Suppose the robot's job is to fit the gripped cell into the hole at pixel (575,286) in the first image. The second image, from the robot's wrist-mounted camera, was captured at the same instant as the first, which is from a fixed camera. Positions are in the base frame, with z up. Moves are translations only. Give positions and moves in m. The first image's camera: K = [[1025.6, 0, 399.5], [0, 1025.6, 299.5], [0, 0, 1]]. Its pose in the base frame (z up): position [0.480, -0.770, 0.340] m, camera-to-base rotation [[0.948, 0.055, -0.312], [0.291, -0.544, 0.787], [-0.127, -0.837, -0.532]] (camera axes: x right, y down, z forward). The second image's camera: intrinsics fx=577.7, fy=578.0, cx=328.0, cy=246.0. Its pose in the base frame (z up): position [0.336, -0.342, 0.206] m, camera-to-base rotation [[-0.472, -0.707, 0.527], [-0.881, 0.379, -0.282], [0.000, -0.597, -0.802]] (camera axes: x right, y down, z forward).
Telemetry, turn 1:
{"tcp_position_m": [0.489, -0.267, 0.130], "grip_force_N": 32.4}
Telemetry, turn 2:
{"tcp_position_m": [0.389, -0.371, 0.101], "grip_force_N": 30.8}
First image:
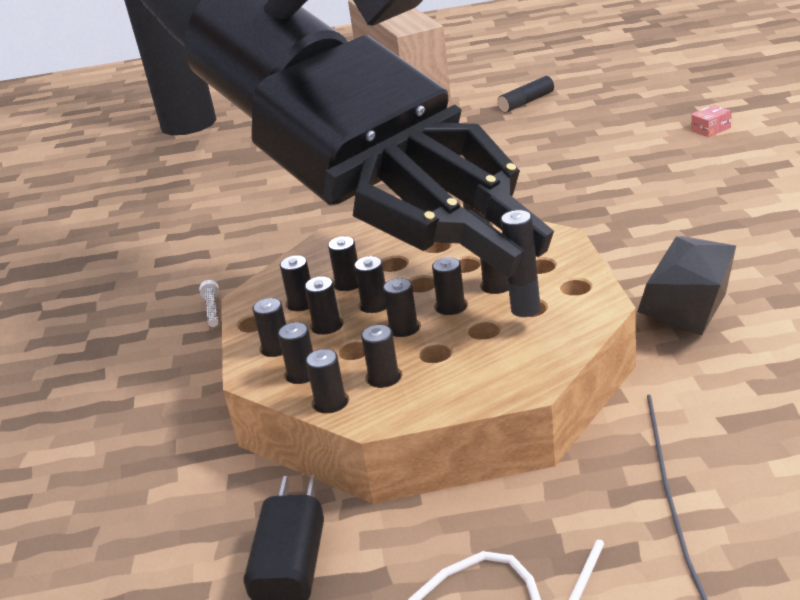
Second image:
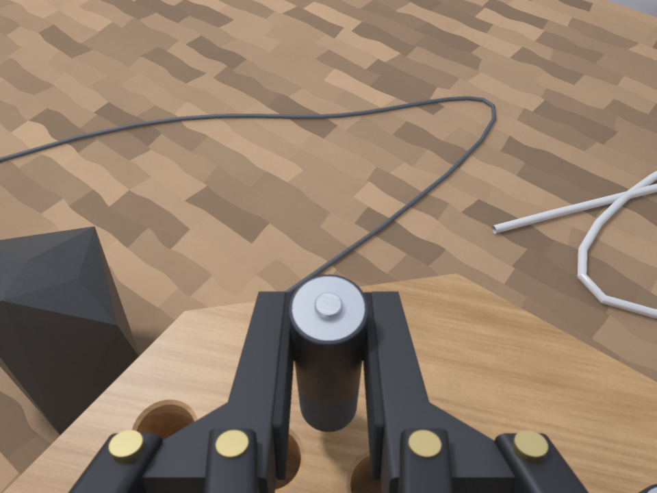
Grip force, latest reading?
30.8 N
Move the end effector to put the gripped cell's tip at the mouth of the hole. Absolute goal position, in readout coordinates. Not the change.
[0.406, -0.332, 0.091]
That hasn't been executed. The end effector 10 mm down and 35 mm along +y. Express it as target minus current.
[0.000, 0.035, -0.010]
